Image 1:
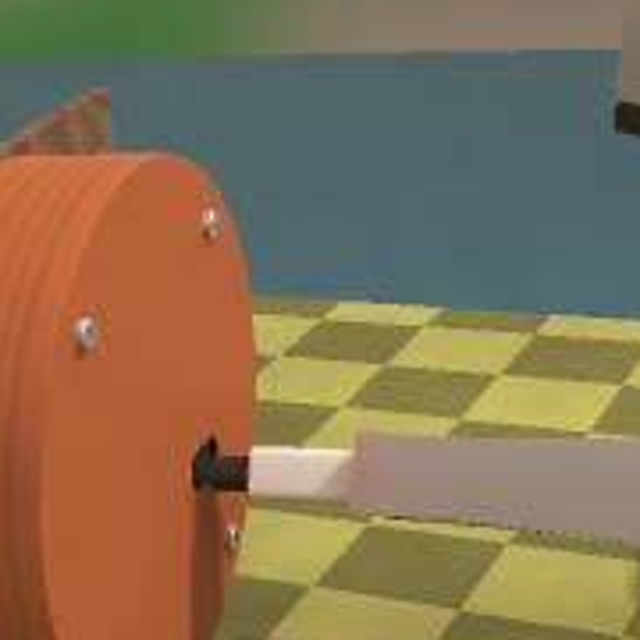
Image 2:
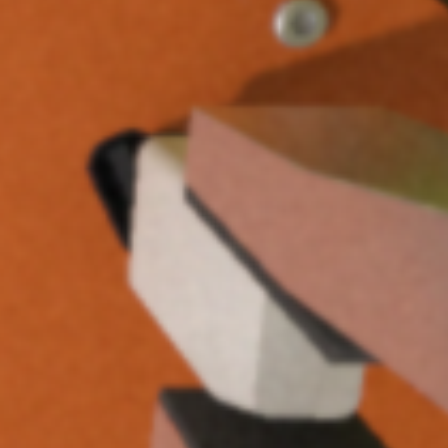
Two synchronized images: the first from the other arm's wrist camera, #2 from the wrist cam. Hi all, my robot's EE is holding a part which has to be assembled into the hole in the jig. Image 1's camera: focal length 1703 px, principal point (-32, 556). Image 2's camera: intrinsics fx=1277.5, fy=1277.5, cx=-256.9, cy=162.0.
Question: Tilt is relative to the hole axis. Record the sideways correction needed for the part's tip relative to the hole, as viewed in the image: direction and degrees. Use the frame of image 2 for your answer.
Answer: Left, 2.0°

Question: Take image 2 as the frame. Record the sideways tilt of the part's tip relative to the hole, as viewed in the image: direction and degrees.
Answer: Right, 2.0°

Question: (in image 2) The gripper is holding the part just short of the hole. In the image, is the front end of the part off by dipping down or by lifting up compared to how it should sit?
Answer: down

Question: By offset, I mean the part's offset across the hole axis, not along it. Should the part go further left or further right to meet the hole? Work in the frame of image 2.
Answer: left

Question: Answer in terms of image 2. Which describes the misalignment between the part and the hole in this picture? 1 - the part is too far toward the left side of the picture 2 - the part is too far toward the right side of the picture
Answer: 2

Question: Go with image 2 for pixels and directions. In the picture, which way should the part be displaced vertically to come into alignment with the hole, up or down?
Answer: Down

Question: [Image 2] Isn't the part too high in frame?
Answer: Yes

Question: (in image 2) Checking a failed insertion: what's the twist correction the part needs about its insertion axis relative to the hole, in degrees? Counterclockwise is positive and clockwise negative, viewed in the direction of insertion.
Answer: 27.8°

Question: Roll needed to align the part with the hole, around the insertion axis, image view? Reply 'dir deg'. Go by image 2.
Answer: ccw 27.8

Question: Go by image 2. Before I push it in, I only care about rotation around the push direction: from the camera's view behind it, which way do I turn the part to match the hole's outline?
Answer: Counterclockwise
